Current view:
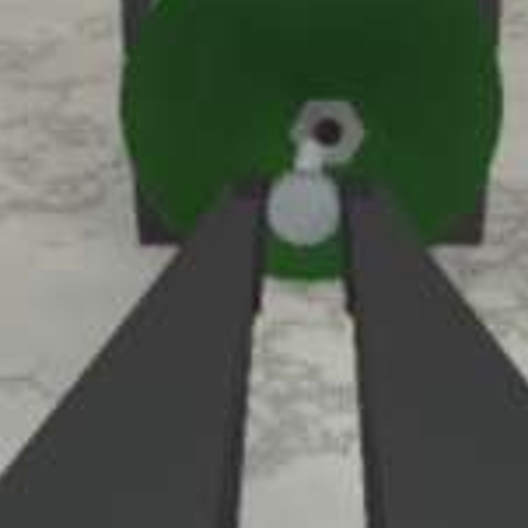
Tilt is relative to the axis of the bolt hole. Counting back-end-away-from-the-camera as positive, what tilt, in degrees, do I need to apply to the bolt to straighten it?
6 degrees
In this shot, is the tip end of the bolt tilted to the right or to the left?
It's tilted to the right.
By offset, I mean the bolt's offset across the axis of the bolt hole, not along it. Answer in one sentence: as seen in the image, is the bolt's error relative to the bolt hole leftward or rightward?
Its error is leftward.
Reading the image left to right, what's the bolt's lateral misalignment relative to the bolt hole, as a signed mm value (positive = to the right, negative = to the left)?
-4 mm
